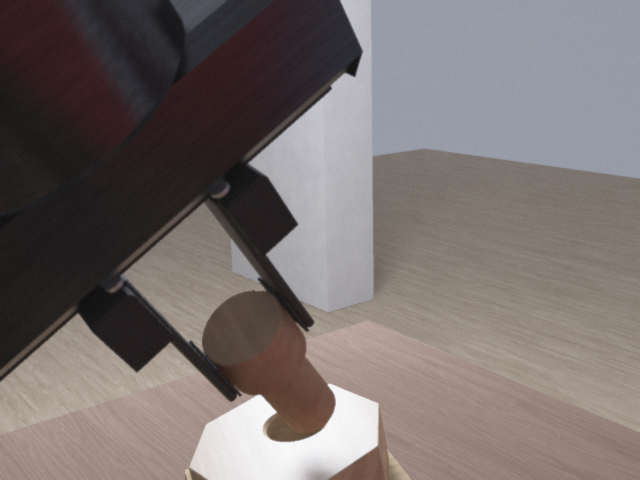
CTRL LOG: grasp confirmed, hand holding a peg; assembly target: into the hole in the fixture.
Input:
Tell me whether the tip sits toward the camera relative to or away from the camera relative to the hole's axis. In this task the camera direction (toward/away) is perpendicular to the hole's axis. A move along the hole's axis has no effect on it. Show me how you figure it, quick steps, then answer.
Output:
Tip at [312, 410], hole at [295, 422]
Gap along the axis ≈ 10.3 mm
Pushed straight in, it lands at [318, 435]
Its miss has a component of 17.4 px toward the camera
Scale that way ≈ 1.46 px/mm
Offset = 17.4 / 1.46 = 11.9 mm
Final answer: Toward
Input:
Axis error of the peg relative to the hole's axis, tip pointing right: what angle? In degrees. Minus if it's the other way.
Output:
+17
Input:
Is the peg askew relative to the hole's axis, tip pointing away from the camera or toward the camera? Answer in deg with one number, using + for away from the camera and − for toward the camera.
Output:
+27
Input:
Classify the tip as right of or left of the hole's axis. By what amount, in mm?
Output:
Right, 6.8 mm
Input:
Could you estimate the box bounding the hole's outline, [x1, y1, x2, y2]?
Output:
[265, 406, 326, 440]
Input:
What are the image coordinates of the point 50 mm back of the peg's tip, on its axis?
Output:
[247, 334]
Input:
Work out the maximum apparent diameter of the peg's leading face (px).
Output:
44 px
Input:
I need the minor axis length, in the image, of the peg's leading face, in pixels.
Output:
35 px
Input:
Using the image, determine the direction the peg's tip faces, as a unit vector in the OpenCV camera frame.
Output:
[0.39, 0.61, 0.69]
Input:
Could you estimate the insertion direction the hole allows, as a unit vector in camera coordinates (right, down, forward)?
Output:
[0.18, 0.94, 0.30]
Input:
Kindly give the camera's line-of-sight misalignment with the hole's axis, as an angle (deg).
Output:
60°
